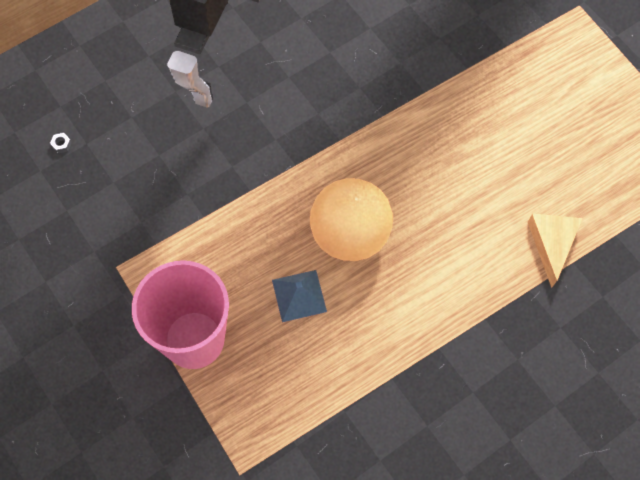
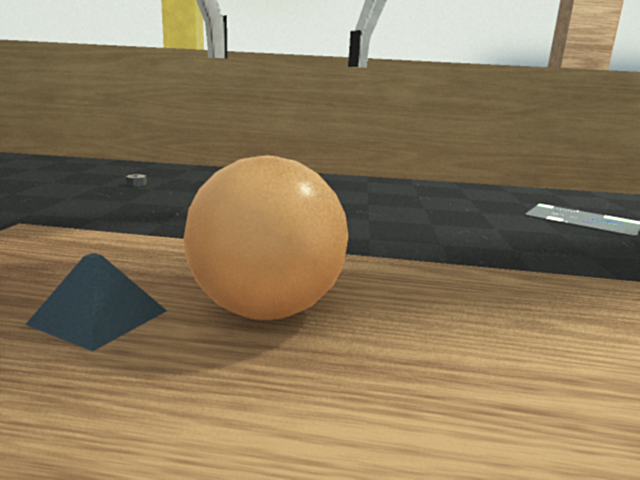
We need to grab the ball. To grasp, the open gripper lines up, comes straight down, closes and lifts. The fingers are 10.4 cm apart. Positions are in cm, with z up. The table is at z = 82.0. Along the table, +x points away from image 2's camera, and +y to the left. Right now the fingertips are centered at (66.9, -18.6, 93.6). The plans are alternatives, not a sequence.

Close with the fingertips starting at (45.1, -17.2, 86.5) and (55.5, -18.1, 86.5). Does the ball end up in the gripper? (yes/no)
yes

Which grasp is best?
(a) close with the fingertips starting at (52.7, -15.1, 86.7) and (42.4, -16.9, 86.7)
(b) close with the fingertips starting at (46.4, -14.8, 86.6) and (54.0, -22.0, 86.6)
(b)

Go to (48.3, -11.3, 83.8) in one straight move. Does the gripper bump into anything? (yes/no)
yes

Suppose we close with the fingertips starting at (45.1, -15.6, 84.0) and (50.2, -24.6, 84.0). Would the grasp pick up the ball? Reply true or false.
false

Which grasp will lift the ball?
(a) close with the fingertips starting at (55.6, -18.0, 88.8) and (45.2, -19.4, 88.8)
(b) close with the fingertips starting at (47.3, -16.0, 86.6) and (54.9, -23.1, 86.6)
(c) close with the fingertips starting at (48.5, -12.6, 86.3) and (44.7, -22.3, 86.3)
(b)

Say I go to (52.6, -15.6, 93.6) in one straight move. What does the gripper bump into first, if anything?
Nothing

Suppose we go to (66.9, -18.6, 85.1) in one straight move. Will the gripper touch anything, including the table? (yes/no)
no

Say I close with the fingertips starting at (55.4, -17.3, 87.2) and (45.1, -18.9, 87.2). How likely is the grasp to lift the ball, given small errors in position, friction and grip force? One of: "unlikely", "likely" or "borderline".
borderline

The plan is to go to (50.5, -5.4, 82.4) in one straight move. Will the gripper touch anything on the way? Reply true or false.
true
